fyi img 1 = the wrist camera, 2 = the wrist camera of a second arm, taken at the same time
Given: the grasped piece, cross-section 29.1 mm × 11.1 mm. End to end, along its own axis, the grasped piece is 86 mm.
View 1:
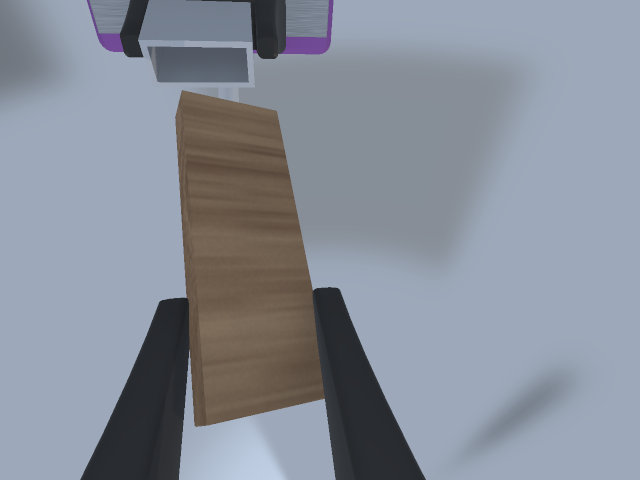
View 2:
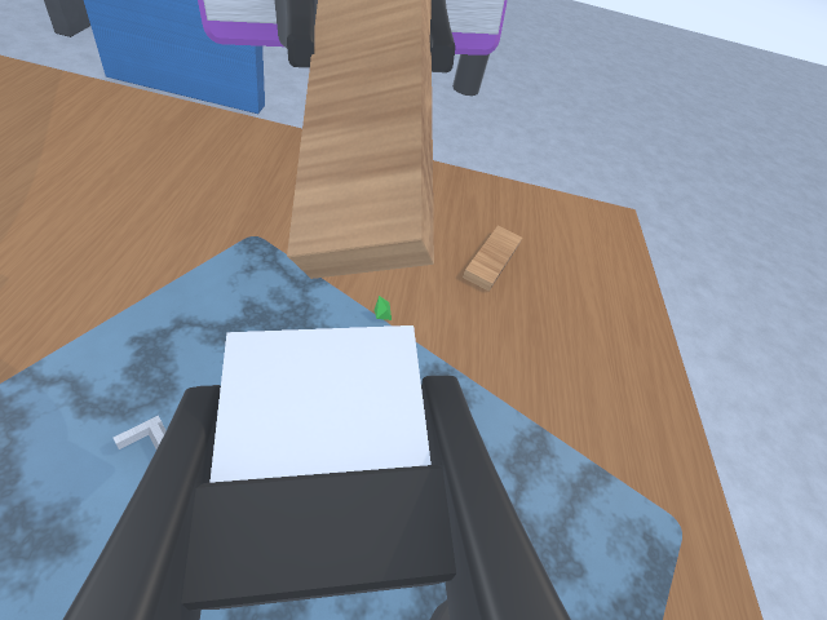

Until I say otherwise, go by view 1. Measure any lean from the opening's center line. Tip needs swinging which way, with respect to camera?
Away from the camera.

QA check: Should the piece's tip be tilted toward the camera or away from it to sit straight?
The tip should be tilted 9° away from the camera.

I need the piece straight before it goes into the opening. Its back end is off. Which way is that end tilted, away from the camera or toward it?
Away from the camera.

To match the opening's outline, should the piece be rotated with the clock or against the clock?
against

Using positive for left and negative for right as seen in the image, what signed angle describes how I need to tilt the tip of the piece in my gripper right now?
-7°

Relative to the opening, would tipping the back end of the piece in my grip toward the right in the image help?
No

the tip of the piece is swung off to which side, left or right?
left

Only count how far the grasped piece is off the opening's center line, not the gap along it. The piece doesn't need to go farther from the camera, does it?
No, it doesn't.

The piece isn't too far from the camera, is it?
Yes, it is.

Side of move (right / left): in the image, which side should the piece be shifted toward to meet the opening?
Left

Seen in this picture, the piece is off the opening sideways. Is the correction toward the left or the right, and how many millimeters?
Toward the left, 8.9 mm

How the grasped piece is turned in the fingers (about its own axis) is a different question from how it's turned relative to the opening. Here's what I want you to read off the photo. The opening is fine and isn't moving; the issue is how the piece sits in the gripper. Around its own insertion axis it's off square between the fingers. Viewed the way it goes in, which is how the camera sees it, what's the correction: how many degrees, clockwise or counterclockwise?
22 degrees counterclockwise
